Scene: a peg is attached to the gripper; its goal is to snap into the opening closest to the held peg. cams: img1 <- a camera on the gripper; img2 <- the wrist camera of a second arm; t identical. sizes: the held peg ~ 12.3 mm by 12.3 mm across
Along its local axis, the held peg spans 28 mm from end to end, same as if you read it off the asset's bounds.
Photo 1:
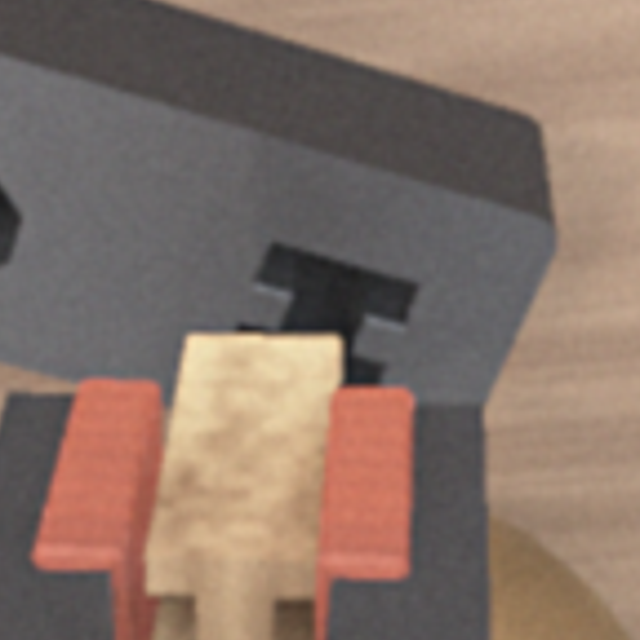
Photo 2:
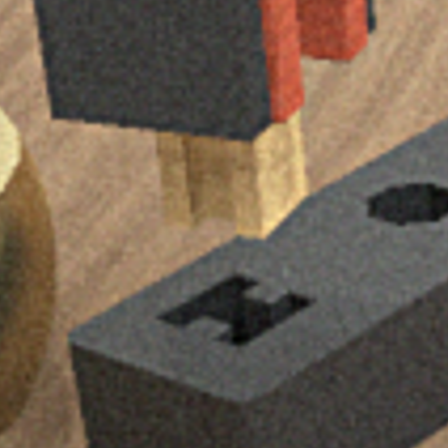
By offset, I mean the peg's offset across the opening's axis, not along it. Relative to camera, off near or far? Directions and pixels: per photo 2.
Far
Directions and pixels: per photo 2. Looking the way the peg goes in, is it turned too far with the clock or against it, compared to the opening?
Against it
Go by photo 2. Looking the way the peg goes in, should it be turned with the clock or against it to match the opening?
With it
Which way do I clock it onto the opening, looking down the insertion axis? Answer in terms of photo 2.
Clockwise
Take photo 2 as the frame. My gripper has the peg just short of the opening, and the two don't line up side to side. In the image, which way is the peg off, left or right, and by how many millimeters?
Right, 1.8 mm
